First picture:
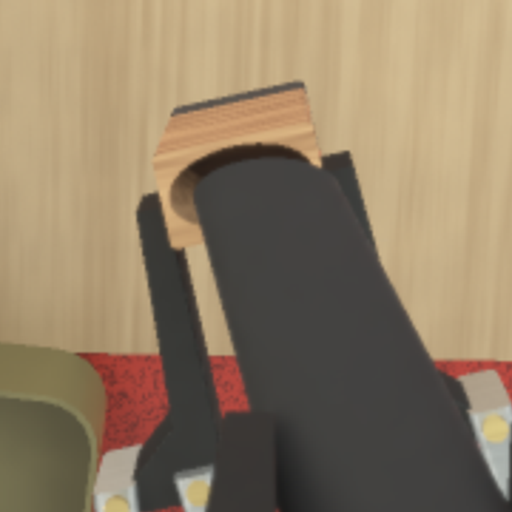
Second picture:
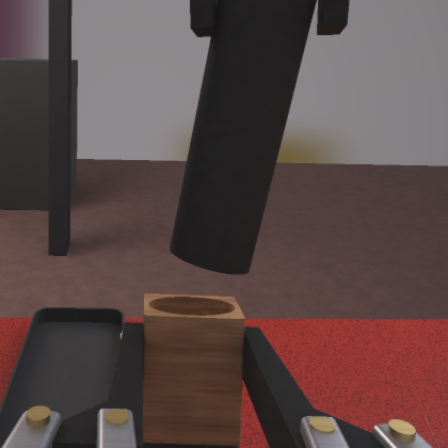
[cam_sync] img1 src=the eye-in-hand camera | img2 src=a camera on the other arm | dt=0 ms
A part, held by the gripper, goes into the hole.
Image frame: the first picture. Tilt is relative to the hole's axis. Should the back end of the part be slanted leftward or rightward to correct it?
It should be slanted leftward.
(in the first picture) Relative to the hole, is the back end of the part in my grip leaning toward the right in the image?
Yes
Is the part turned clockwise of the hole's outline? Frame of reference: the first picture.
Yes.
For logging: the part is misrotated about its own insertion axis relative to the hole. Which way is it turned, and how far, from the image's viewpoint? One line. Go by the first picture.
clockwise 14.4 degrees
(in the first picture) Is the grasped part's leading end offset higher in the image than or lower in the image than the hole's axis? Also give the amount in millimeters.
Higher, 2.0 mm
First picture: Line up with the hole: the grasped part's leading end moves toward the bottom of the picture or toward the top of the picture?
Down
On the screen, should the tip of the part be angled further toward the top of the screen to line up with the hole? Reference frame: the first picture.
No
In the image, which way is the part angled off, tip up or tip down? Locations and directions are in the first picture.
Tip up
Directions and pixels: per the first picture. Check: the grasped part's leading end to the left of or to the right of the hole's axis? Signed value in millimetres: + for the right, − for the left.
4.5
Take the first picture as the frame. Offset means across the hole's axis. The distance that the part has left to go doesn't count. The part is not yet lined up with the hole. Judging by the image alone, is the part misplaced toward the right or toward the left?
Toward the right
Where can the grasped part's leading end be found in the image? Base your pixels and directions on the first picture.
[267, 194]
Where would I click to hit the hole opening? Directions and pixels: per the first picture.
[241, 185]
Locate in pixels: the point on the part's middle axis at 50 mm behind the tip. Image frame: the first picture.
[338, 372]
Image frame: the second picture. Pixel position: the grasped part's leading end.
[208, 258]
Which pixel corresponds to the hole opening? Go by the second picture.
[191, 305]
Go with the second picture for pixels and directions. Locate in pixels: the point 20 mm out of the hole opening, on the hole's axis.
[193, 239]
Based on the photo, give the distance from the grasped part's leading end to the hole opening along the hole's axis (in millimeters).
14.0 mm
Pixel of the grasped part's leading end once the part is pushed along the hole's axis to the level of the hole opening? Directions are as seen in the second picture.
[207, 304]
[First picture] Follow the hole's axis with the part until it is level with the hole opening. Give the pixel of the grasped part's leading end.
[267, 174]
